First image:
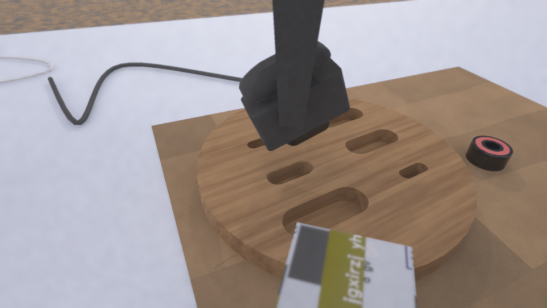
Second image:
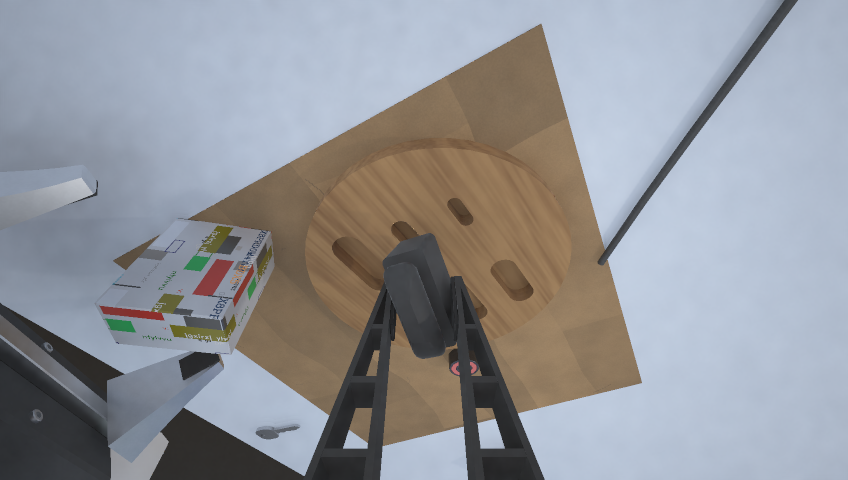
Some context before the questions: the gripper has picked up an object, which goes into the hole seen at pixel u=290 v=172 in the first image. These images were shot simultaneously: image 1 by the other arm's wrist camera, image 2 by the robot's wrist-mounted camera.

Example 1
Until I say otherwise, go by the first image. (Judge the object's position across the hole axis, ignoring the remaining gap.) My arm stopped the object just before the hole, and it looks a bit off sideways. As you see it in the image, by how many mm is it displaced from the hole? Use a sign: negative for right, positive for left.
-7 mm
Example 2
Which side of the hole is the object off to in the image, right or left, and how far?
Right, 7 mm
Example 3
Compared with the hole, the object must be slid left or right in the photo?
Left
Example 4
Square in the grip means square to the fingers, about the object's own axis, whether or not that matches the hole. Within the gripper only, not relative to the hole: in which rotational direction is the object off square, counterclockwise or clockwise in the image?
Counterclockwise
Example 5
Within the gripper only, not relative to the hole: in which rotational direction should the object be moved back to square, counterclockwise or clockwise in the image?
Clockwise
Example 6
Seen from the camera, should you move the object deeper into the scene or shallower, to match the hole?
Shallower
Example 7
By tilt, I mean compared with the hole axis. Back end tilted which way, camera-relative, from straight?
Toward the camera.
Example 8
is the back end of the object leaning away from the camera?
no
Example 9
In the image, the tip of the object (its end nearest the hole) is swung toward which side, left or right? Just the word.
right
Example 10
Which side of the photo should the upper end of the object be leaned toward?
The right.
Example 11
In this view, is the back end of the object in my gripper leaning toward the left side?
Yes
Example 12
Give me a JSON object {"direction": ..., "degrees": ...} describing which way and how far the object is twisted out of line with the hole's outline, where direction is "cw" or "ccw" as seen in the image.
{"direction": "cw", "degrees": 12}
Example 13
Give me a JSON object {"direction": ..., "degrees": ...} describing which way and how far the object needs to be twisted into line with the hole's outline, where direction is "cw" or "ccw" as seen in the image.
{"direction": "ccw", "degrees": 12}
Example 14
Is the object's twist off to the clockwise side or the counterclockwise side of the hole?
clockwise
